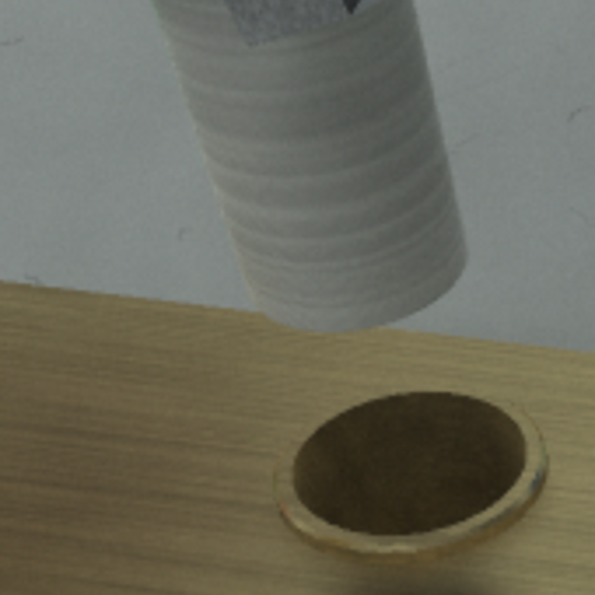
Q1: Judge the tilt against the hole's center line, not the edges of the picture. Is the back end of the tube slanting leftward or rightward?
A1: It slants leftward.

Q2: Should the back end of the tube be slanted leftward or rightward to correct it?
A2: It should be slanted rightward.

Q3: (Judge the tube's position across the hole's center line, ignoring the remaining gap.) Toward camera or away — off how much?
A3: 3 mm away from the camera.

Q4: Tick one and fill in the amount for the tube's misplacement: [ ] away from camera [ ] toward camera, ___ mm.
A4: Away from camera, 3 mm

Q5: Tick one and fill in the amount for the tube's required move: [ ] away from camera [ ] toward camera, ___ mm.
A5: Toward camera, 3 mm

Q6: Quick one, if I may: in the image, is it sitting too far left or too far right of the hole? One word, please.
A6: left

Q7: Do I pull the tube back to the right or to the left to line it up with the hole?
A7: right

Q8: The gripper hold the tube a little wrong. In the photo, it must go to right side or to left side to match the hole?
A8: Right side

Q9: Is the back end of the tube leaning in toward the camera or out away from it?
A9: toward

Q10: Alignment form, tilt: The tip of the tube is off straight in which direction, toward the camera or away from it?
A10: The tip is off straight by 3° away from the camera.

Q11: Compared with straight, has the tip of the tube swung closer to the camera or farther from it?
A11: farther
